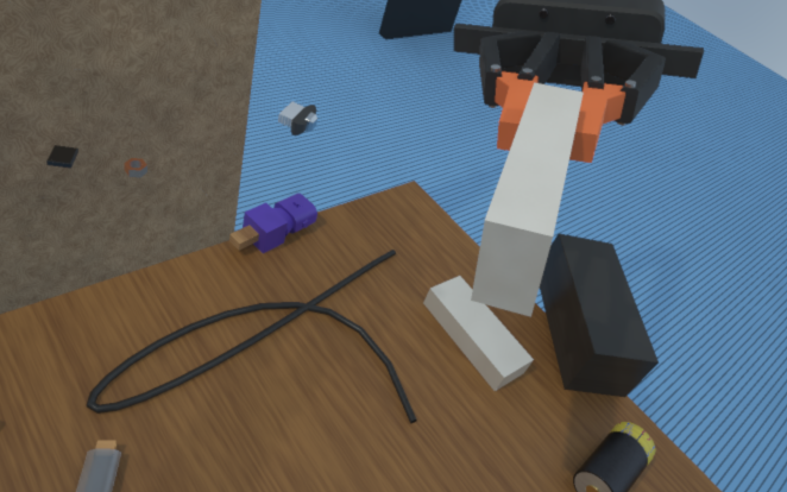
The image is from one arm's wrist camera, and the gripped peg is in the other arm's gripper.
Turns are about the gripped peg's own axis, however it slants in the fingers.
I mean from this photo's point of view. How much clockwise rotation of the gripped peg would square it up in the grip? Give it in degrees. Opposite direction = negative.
-4
